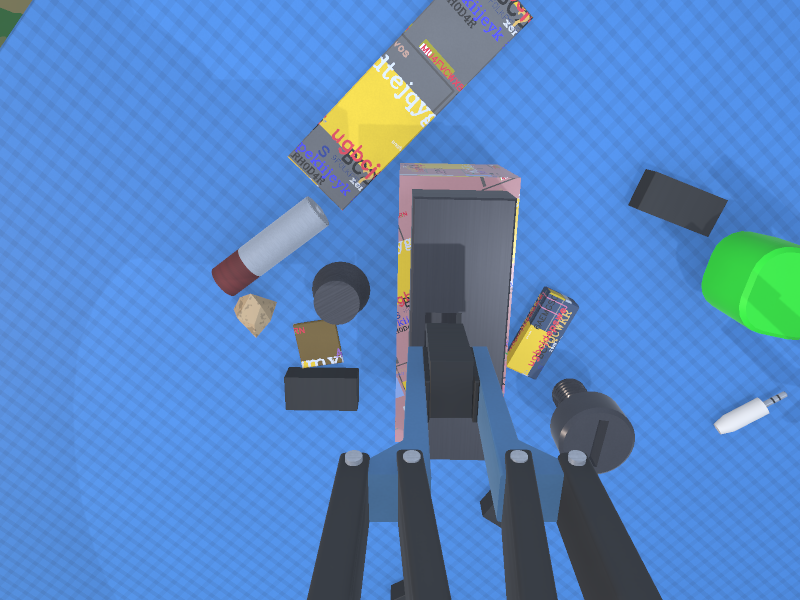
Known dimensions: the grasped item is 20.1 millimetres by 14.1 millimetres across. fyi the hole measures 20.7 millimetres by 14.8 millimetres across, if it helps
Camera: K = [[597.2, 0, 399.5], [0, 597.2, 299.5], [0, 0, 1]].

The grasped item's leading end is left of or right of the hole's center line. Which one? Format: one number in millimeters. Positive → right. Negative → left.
0
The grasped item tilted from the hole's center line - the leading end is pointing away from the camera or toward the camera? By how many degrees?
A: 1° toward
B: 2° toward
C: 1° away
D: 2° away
D
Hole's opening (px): (442, 336)
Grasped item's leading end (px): (443, 347)
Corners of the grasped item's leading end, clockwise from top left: (426, 322), (462, 323), (461, 371), (425, 371)
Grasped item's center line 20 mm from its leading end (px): (447, 366)
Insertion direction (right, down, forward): [0.00, -0.30, 0.95]
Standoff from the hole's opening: 12 mm
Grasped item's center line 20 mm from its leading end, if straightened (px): (447, 368)
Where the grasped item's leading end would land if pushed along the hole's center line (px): (442, 336)
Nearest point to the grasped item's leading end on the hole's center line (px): (444, 347)
